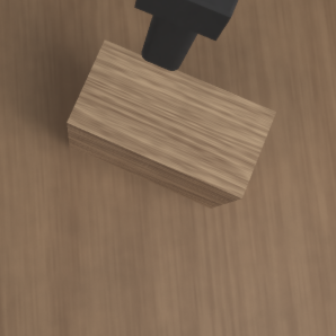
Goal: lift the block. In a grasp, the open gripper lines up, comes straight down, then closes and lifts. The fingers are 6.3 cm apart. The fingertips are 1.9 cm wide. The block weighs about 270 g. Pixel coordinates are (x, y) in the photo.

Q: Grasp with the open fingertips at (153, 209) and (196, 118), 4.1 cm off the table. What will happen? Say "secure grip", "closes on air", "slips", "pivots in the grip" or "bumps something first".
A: bumps something first
